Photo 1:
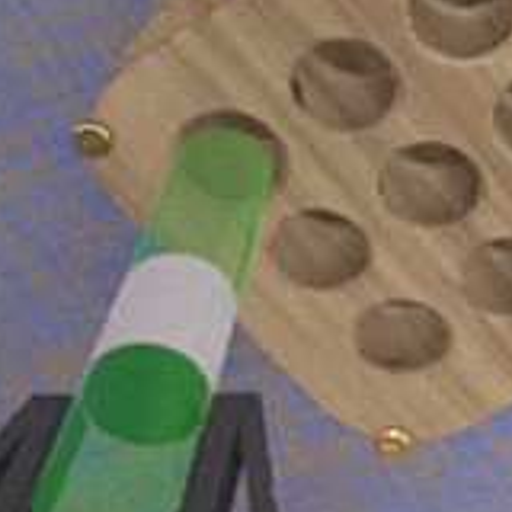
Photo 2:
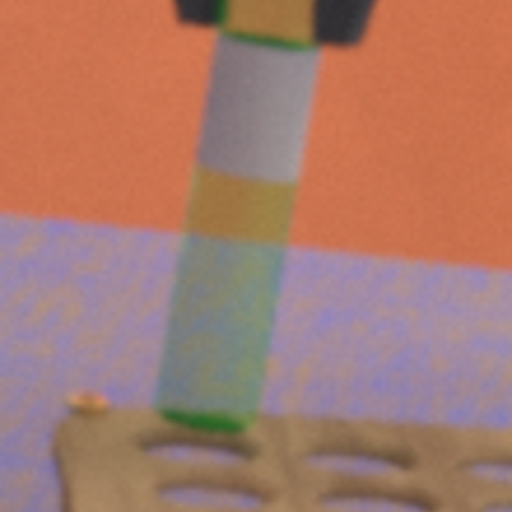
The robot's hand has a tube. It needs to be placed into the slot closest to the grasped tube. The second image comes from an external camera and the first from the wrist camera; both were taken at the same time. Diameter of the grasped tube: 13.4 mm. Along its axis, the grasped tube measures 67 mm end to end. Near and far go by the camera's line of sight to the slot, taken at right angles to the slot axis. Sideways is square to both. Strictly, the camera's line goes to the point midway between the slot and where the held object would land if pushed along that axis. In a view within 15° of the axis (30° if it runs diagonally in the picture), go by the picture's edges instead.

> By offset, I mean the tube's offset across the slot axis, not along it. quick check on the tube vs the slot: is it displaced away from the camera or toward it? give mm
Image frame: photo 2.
away from the camera, 1.0 mm
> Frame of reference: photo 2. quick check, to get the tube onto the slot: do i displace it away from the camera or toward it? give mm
toward the camera, 1.0 mm
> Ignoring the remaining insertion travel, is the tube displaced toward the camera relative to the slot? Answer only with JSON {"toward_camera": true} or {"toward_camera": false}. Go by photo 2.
{"toward_camera": false}
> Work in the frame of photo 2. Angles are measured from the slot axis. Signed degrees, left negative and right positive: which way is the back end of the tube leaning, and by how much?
+4.5°
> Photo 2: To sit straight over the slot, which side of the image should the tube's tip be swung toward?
Right
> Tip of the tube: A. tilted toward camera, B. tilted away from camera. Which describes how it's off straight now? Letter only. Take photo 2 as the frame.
A
